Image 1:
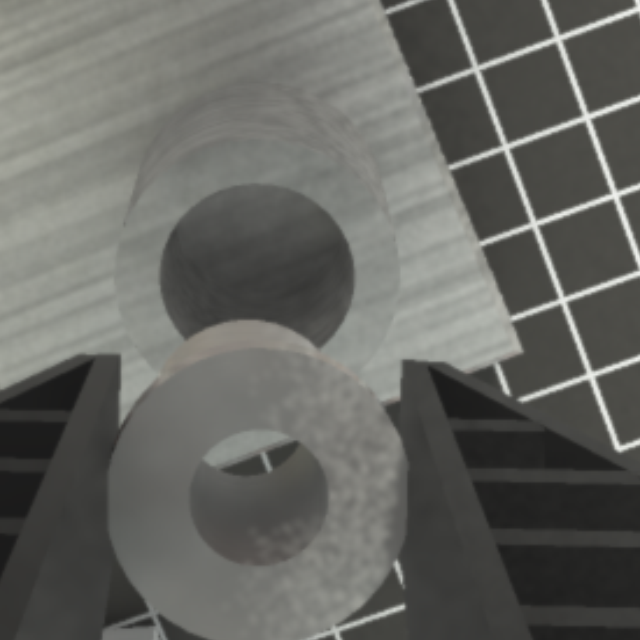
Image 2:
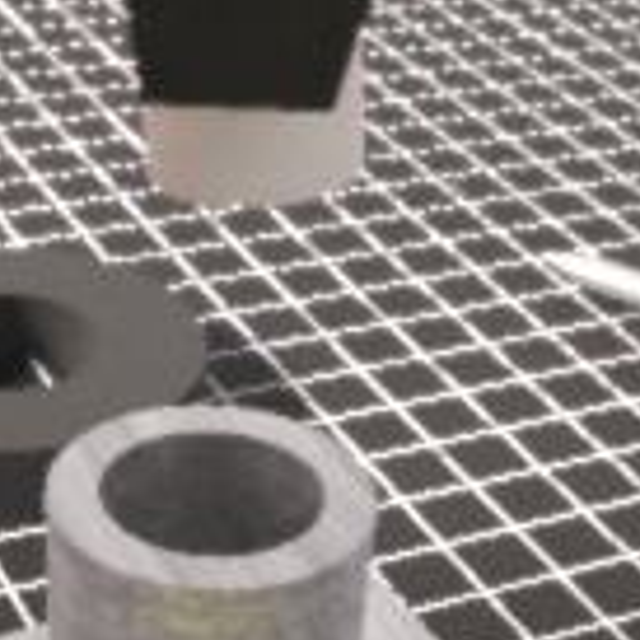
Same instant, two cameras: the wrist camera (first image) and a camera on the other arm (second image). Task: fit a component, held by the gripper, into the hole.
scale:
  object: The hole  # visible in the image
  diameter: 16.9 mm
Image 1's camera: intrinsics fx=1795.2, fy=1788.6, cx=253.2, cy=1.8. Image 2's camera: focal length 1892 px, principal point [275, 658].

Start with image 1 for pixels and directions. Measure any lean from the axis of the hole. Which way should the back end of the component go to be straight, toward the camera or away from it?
Away from the camera, by 5.8°.
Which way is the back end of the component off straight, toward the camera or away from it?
Toward the camera, by 5.8°.
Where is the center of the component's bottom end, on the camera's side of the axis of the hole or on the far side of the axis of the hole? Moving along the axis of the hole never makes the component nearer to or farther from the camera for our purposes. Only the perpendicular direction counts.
far side
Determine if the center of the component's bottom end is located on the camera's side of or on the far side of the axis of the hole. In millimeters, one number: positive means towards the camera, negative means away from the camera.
-2
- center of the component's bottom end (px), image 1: [246, 416]
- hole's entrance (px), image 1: [257, 277]
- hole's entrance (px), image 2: [212, 491]
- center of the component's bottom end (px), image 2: [255, 166]
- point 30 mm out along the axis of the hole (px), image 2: [229, 102]
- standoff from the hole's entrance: 26 mm
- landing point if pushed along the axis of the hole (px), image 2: [237, 495]
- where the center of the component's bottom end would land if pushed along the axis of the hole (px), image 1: [250, 298]
